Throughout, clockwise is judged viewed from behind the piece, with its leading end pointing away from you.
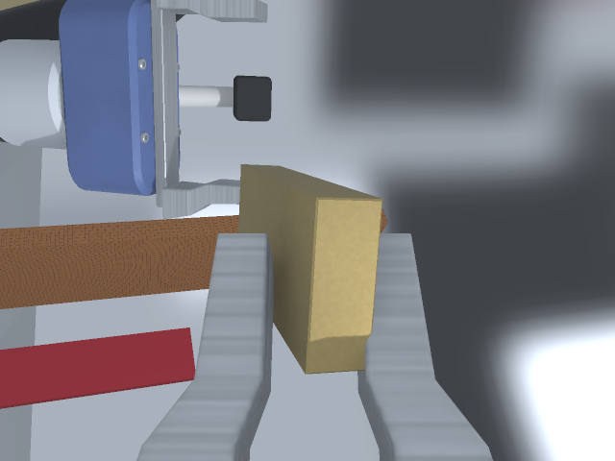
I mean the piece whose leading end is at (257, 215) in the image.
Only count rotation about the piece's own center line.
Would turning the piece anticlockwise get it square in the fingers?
yes
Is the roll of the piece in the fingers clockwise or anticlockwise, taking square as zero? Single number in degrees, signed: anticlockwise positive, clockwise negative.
-4
